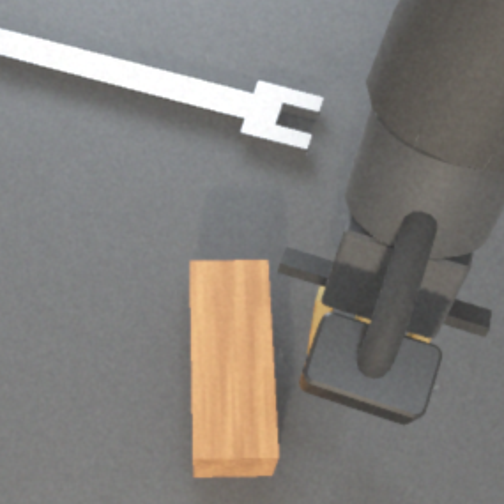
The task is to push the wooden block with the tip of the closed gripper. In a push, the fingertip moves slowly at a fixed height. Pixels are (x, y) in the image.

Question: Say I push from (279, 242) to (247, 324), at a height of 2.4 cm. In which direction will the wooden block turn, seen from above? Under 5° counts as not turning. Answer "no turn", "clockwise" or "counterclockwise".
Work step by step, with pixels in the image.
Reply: In the image, it goes mostly down.
The center of mass is at (230, 368).
The push's line passes through the center of mass.
Pushing down, through the center of mass, slides it with almost no turn.
Answer: no turn
